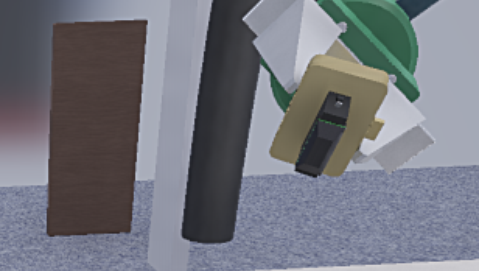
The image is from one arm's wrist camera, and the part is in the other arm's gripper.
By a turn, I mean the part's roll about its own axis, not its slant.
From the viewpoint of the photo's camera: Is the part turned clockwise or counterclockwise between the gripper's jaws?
counterclockwise
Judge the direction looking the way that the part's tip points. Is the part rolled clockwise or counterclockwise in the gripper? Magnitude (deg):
27.1° clockwise
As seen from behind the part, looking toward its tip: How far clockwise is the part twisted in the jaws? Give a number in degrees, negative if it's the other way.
27.1
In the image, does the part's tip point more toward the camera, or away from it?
toward
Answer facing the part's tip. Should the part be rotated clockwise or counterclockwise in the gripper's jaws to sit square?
clockwise
